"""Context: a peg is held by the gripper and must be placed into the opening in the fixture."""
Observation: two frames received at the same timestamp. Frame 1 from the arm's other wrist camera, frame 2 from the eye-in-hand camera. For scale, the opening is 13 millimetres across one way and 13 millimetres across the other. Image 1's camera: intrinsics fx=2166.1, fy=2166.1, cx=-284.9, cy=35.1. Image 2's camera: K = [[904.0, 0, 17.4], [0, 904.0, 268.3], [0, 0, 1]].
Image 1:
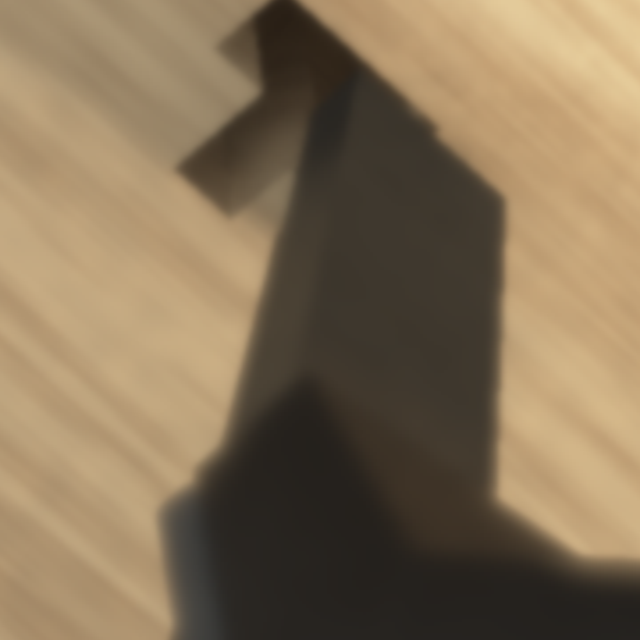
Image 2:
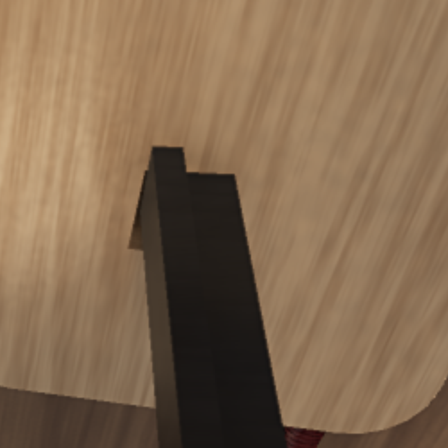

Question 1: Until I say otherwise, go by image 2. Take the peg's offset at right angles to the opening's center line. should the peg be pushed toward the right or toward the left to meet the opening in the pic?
toward the left
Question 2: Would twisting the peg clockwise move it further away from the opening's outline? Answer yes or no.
No
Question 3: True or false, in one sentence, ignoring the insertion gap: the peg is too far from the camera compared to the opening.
False, it is not too far from the camera.
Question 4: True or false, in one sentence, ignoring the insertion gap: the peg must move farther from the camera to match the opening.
True, it must move farther from the camera.
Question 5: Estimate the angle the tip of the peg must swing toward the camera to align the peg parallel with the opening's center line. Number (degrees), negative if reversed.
-10
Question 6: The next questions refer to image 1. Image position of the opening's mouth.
(280, 127)
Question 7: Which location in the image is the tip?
(363, 194)
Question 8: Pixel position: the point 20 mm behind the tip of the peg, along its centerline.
(335, 349)
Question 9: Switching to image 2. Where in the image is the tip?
(188, 181)
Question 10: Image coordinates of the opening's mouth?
(183, 216)
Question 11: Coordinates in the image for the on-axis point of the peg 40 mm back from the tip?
(224, 442)
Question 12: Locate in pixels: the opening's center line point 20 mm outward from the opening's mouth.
(193, 310)
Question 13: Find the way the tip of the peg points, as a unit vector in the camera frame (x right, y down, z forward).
[0.04, -0.73, 0.68]
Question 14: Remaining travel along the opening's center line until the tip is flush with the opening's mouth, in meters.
0.0010 m
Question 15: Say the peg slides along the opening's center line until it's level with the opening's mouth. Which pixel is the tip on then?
(188, 177)
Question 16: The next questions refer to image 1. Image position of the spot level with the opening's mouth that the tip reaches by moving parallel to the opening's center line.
(362, 186)
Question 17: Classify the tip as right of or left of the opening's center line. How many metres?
right, 0.0041 m
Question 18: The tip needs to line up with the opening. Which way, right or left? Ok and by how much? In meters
left, 0.0041 m
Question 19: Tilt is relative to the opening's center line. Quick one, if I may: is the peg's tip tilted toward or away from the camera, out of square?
Away
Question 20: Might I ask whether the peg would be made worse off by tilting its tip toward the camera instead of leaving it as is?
No
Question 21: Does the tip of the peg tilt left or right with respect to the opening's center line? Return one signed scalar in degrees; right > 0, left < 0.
+8
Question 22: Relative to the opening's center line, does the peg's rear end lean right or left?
left
